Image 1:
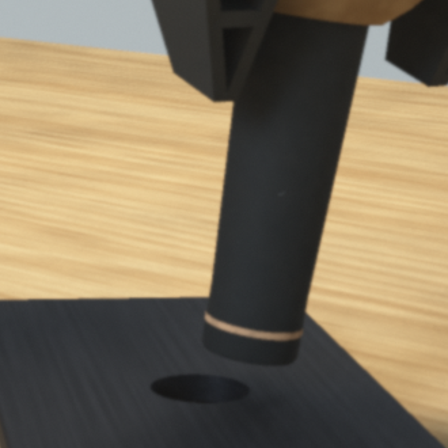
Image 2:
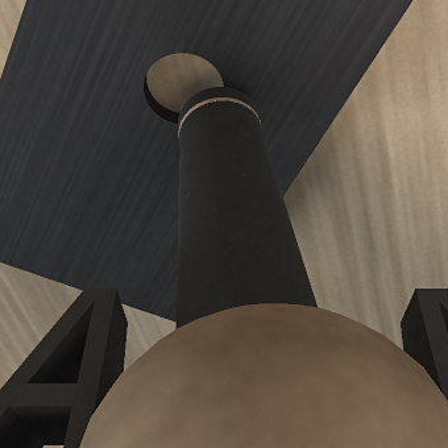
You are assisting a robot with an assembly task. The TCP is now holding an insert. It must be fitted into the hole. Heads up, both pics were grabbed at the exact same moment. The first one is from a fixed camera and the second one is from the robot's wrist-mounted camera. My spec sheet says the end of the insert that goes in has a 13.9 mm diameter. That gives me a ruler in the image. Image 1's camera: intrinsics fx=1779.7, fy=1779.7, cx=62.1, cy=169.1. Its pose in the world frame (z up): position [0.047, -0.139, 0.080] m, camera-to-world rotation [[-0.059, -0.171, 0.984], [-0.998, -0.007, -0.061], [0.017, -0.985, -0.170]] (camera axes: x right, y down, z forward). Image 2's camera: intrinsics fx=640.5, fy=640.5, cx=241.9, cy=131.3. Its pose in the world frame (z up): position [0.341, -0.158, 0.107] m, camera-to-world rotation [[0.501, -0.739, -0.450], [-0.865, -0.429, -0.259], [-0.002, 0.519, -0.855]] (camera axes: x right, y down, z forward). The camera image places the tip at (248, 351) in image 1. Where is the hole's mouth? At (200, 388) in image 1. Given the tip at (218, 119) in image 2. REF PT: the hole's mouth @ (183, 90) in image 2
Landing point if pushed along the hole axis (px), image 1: (247, 387)
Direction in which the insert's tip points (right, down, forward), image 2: [-0.11, -0.57, 0.81]
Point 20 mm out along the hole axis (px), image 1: (204, 251)
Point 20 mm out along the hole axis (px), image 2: (173, 151)
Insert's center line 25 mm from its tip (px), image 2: (232, 218)

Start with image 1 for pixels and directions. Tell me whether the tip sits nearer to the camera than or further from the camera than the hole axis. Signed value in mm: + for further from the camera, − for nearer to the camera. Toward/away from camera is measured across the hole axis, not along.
+2

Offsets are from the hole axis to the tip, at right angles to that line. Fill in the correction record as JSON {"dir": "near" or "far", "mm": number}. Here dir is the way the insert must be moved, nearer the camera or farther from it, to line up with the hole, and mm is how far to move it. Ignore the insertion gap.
{"dir": "near", "mm": 2}
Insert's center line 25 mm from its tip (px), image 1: (278, 181)
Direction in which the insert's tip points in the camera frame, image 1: [-0.15, 0.98, 0.16]

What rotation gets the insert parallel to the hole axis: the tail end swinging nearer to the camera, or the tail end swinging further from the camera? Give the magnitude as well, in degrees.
1° nearer
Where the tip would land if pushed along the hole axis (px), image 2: (219, 105)

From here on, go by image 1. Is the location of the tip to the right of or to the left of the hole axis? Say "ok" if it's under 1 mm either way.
Right

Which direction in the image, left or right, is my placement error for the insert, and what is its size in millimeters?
Right, 7 mm
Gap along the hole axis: 5 mm

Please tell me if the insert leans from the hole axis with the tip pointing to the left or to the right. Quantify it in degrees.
7° left

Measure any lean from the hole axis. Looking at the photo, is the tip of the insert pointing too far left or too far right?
It's pointing too far left.
